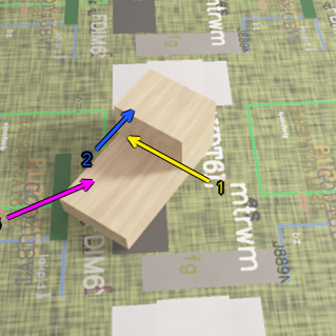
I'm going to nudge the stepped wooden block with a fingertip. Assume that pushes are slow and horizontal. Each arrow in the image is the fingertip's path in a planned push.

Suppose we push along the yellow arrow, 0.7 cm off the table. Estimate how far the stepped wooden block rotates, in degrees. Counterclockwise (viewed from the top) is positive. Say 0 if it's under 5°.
28
